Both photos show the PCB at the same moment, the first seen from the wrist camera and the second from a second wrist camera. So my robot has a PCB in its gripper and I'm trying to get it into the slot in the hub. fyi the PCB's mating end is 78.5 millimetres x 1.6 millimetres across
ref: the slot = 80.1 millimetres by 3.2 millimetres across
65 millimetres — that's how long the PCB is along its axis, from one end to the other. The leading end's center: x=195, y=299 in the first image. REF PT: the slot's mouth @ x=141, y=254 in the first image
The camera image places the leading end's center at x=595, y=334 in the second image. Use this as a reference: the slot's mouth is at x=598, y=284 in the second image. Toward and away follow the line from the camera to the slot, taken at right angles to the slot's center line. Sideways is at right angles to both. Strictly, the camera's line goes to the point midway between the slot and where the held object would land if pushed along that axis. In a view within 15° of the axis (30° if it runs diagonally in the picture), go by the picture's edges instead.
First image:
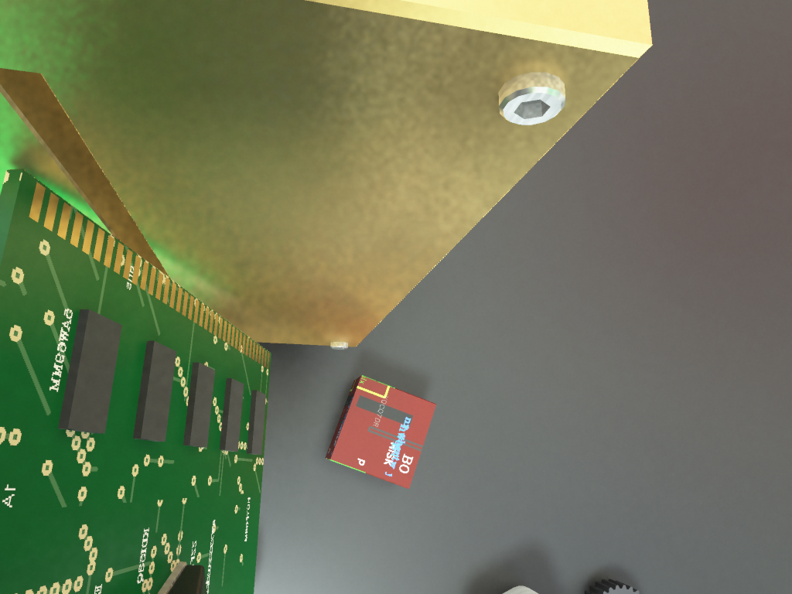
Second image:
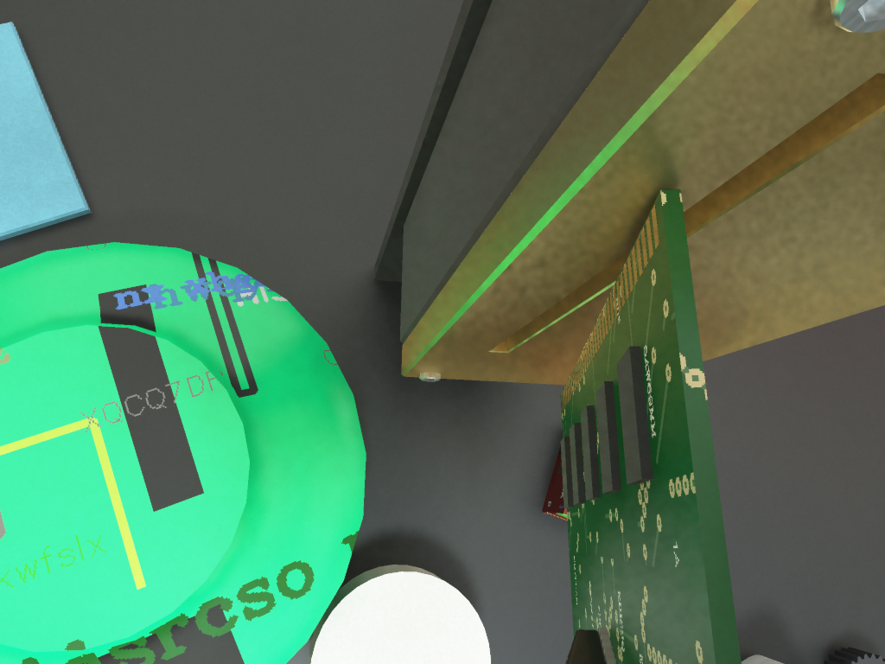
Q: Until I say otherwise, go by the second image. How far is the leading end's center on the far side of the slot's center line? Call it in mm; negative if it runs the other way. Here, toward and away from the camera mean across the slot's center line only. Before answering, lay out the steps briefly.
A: The second image: leading end at x=595, y=334, slot at x=598, y=284
The first image: leading end at x=195, y=299, slot at x=141, y=254
Let g be the gap along the axis, d the offset away from the second image's camera, and s the offset to the right in the second image
s ≈ -0.7 mm
In the second image it looks 7.0 mm out along the axis: 0.95 g + 0.31 d = 7.0
In the first image it looks 8.4 mm across the axis (right is positive): 0.64 d + 0.77 s = 8.4
Solving: g = 2.8 mm, d = 14.0 mm
Final answer: 14.0
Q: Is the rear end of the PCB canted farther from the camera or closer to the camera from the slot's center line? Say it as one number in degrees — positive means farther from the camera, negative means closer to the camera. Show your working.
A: If it were straight, the PCB would be seen about 76° from end-on
It's seen about 73° from end-on
Its rear end leans 76 - 73 = 3° closer to the camera, so its leading end points farther from the camera
Final answer: -3
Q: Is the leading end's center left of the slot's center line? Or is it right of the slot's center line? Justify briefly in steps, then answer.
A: Leading end at x=595, y=334, slot at x=598, y=284
Gap along the axis ≈ 2.8 mm
Pushed straight in, it lands at x=594, y=315
Its miss has a component of 5.7 px left
Scale that way ≈ 7.88 px/mm
Offset = 5.7 / 7.88 = 0.7 mm
Final answer: Left
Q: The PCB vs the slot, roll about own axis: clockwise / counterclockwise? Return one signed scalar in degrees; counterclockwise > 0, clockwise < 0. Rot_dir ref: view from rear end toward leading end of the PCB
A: 17
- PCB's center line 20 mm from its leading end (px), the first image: x=179, y=430
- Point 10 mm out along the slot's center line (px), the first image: x=132, y=327
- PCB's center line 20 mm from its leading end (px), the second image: x=605, y=480
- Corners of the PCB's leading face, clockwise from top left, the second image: x=654, y=199, x=674, y=198, x=569, y=392, x=561, y=392
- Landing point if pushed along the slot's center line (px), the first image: x=196, y=282
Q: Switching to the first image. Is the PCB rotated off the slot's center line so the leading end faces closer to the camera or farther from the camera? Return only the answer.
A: Farther
